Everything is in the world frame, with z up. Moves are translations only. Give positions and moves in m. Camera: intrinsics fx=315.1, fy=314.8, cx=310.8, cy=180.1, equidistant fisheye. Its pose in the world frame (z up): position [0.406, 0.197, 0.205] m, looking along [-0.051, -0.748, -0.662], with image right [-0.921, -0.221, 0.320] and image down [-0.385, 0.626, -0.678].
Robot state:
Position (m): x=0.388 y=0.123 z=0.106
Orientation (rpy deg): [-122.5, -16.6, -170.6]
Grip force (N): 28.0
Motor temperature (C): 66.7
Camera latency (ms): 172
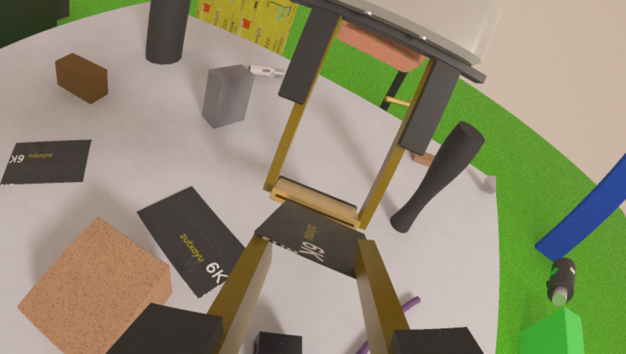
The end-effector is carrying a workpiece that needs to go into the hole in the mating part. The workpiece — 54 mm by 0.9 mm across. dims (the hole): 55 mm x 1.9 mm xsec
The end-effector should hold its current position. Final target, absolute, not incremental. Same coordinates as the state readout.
x=0.388 y=0.123 z=0.106
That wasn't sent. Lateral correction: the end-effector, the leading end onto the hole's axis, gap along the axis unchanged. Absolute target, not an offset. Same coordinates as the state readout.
x=0.395 y=0.123 z=0.106
